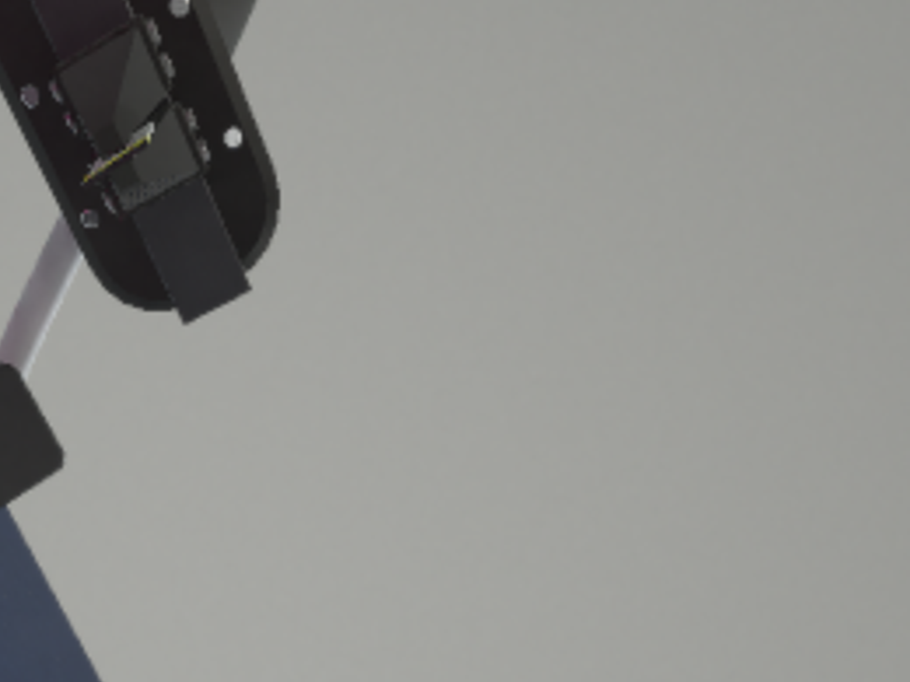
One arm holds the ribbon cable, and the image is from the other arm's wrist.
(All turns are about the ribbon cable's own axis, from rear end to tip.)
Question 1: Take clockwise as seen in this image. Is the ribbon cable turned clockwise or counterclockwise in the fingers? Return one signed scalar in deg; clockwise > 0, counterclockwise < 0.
-4
